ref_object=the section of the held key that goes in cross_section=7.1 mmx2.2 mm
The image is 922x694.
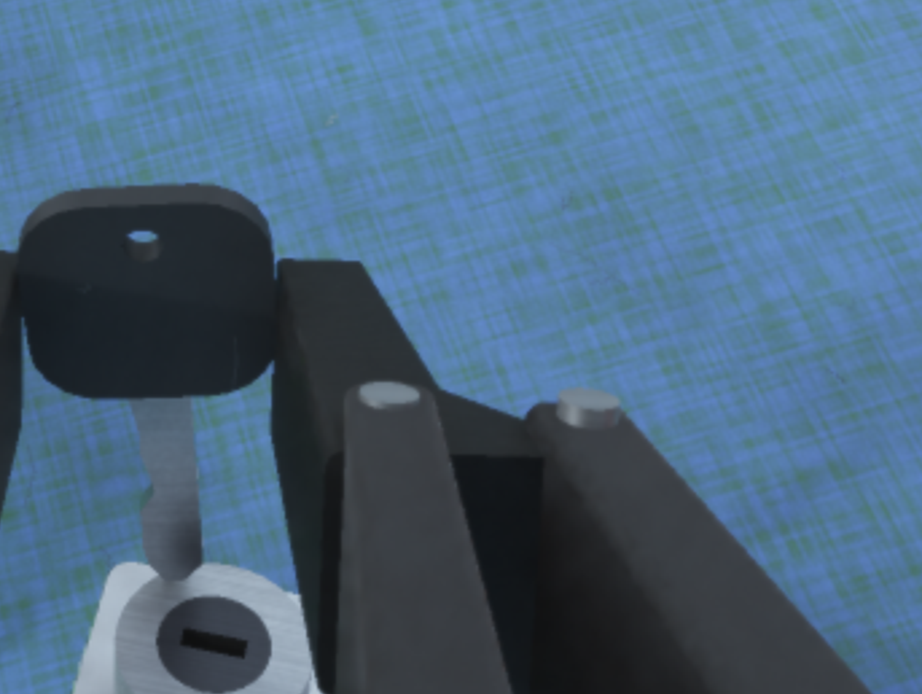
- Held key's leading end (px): (174, 574)
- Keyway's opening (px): (213, 643)
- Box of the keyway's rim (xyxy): [179, 627, 248, 659]
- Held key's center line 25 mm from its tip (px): (160, 421)
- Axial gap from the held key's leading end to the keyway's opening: 1 mm
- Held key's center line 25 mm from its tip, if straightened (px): (180, 420)
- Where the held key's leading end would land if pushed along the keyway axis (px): (174, 581)

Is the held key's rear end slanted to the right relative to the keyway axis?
No

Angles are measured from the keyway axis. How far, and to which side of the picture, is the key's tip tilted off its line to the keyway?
5° to the right

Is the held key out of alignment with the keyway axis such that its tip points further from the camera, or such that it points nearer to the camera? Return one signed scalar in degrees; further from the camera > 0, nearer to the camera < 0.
+1

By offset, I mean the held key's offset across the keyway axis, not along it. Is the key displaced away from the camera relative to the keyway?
Yes

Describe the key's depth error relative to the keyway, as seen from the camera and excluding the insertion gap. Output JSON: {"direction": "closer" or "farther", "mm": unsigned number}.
{"direction": "farther", "mm": 8}

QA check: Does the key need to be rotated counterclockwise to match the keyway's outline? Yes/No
No

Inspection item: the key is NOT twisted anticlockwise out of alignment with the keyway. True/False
False
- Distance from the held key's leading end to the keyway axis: 10 mm
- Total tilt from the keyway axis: 5°
